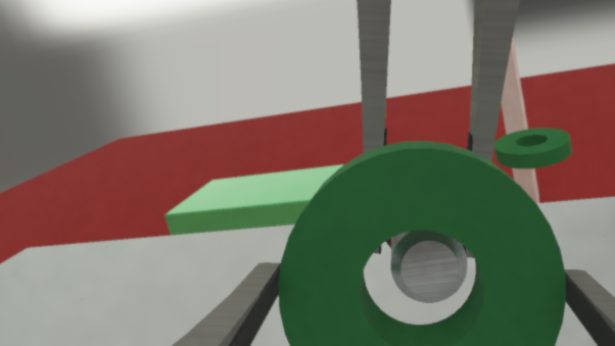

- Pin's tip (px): (429, 269)
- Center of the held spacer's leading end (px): (419, 269)
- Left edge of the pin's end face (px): (401, 272)
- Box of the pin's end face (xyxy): [401, 240, 458, 297]
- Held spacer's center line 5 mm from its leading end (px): (420, 279)
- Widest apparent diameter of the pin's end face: 57 px
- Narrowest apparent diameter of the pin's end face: 56 px
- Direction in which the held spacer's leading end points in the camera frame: [0.00, -0.03, 1.00]
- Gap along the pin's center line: 0.0 cm
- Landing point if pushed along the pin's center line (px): (419, 268)
